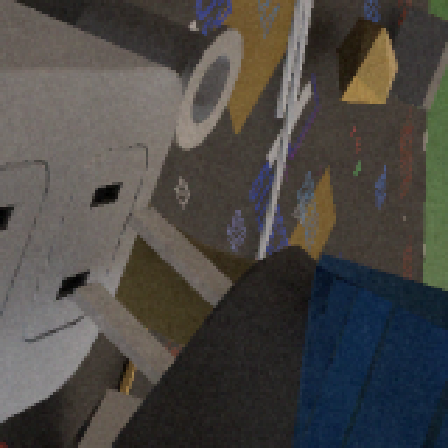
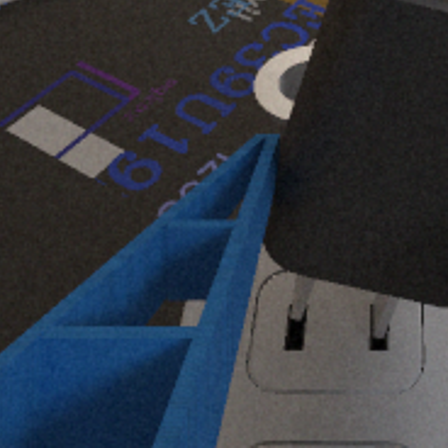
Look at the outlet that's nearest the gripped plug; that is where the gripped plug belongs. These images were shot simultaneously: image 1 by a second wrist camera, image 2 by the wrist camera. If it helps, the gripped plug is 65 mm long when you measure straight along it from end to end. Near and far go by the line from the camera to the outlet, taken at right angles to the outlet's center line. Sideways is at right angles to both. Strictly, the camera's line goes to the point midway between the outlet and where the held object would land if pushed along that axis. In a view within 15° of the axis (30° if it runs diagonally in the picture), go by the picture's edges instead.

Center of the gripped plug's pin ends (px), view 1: [109, 250]
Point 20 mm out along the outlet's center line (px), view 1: [220, 306]
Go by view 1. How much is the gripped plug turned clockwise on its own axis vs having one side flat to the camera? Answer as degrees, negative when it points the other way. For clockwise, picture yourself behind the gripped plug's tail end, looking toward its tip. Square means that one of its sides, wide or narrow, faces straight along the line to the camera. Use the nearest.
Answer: -24
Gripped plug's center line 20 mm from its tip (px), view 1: [219, 358]
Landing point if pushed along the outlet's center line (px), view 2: [337, 326]
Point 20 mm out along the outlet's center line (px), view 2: [335, 226]
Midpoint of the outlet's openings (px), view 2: [337, 327]
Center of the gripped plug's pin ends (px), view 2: [337, 311]
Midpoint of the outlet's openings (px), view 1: [89, 239]
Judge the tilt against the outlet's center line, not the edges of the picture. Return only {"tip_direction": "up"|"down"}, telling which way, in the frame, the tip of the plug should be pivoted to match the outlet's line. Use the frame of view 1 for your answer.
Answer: {"tip_direction": "down"}
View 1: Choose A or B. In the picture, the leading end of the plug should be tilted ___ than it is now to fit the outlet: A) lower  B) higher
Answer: A
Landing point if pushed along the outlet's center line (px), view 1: [89, 239]
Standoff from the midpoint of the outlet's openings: 3.2 mm
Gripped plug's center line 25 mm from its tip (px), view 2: [385, 188]
